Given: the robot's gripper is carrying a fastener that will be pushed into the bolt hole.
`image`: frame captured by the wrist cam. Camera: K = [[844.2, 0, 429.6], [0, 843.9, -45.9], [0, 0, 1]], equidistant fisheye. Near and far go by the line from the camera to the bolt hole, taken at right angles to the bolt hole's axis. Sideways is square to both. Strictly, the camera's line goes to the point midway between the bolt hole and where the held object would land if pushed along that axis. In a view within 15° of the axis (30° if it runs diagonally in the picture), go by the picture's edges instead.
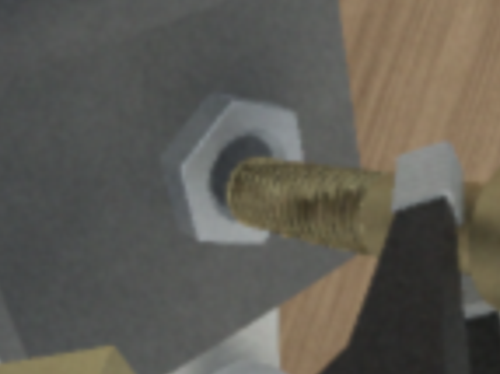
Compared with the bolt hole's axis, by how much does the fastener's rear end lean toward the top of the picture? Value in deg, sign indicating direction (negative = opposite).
9
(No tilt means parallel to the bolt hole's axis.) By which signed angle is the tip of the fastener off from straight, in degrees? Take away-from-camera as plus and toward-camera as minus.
+7°
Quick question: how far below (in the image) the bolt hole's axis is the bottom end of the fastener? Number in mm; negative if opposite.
2.5
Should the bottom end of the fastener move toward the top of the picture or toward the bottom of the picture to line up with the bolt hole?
Up
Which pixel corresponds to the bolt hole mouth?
(248, 175)
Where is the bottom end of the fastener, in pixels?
(255, 191)
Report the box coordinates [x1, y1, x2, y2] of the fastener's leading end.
[227, 158, 282, 224]
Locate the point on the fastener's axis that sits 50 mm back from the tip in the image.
(429, 222)
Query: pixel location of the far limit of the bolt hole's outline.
(274, 188)
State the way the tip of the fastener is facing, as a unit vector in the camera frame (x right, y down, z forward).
[-0.74, 0.10, 0.67]
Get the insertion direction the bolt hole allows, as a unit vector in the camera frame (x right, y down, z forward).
[-0.76, -0.10, 0.64]
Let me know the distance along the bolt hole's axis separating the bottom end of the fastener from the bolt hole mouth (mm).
2.7 mm
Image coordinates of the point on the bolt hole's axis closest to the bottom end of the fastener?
(256, 179)
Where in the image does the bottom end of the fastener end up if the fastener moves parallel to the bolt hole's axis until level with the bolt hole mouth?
(247, 188)
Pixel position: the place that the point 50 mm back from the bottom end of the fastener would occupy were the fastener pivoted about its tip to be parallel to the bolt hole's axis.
(434, 274)
